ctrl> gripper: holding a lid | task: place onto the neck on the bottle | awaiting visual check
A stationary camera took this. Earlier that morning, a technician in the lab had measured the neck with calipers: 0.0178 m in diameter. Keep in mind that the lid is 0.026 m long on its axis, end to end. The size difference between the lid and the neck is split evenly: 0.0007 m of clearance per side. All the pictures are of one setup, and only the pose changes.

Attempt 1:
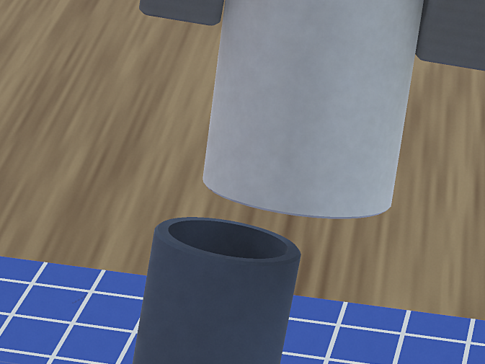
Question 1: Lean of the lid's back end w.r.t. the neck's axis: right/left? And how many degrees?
3 degrees left
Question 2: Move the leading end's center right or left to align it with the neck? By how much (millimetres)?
6.9 mm left
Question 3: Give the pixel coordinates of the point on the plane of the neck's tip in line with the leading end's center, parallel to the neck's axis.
x=283, y=259

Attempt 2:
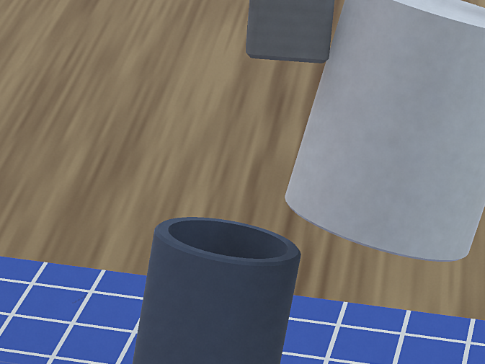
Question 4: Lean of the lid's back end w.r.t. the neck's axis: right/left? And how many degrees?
6 degrees right
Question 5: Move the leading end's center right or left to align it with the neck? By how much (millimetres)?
16.6 mm left
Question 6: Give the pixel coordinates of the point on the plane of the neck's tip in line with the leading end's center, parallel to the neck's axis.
x=365, y=276

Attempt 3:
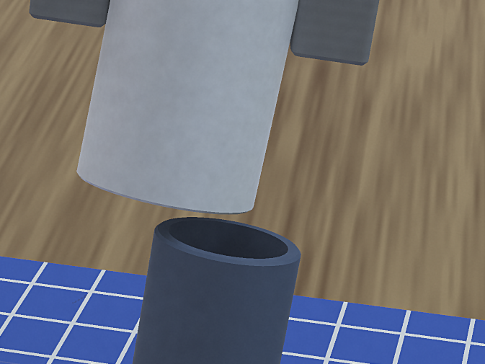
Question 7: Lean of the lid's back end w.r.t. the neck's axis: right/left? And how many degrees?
2 degrees right
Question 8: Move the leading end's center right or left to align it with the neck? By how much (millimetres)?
8.5 mm right
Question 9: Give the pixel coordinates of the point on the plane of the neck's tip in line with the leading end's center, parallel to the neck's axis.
x=159, y=218

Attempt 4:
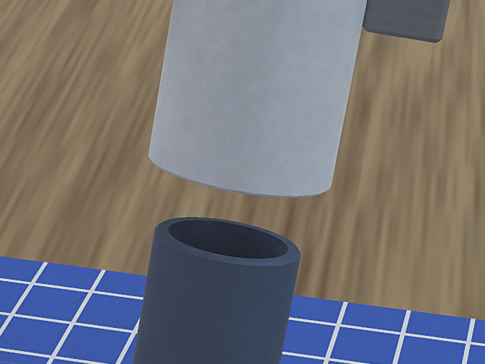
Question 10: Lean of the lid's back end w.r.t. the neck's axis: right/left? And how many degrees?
0 degrees
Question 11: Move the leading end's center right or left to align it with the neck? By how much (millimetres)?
0.1 mm right
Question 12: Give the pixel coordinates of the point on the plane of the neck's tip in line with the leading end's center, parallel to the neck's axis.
x=227, y=238
